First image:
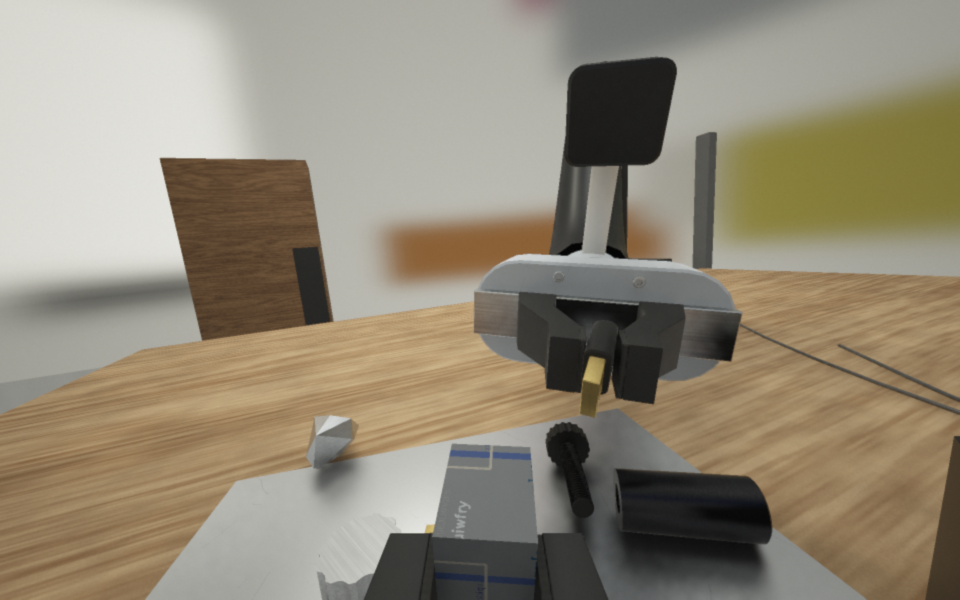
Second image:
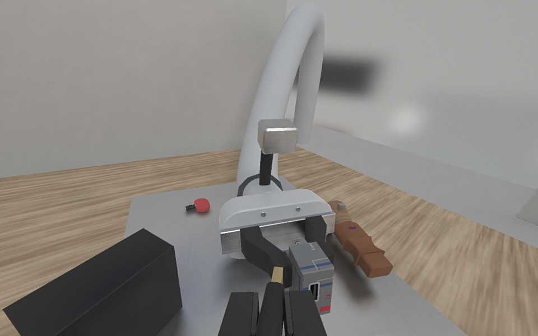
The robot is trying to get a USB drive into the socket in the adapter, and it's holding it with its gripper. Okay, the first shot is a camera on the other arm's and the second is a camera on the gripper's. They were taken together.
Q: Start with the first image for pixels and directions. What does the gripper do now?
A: Tilt the USB drive's back end 21° left and 3° to the far side, pivoting on its tip. Move the USB drive 27.3 mm left and 20.1 mm to the far side. Then guide it straight in.
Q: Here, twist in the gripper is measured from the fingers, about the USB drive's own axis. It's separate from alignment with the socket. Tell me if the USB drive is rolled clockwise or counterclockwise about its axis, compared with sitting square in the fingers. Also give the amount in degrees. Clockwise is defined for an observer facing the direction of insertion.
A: clockwise, 1°
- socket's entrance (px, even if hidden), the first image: (499, 487)
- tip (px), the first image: (589, 399)
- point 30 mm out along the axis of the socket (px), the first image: (501, 416)
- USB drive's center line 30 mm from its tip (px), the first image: (603, 343)
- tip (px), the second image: (278, 277)
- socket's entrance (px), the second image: (313, 292)
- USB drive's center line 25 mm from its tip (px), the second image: (271, 325)
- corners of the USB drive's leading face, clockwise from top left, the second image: (274, 266), (283, 267), (282, 288), (274, 287)
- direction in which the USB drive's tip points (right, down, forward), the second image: [0.14, -0.17, 0.98]
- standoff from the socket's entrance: 7.9 mm
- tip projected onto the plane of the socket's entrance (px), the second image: (274, 265)
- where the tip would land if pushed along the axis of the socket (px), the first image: (596, 419)
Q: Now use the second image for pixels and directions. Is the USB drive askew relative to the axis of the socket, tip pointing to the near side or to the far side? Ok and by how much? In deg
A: far side, 13°
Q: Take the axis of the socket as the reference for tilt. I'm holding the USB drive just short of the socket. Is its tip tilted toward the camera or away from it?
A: Away from the camera.
